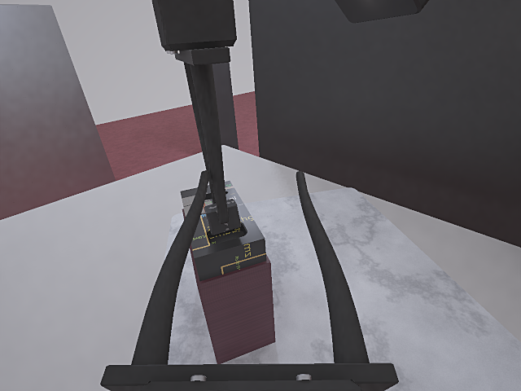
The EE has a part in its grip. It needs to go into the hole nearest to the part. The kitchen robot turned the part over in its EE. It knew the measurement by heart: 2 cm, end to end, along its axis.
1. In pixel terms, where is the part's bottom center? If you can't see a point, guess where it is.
(225, 227)

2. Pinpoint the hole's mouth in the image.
(226, 232)

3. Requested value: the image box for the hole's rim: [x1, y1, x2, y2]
[206, 222, 246, 243]

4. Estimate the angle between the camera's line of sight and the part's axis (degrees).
59°

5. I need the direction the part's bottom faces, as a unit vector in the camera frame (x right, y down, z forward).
[0.15, 0.89, 0.42]

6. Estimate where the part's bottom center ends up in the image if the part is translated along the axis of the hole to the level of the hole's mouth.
(226, 234)

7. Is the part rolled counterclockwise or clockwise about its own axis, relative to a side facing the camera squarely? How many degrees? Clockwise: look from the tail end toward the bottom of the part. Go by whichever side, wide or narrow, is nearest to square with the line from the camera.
Counterclockwise, 6°

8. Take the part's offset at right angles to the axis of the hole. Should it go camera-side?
No.

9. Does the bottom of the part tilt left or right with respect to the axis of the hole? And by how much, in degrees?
Right, 4°

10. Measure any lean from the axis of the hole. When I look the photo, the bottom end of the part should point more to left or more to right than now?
left

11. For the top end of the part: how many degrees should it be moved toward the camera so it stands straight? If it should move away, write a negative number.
+5°
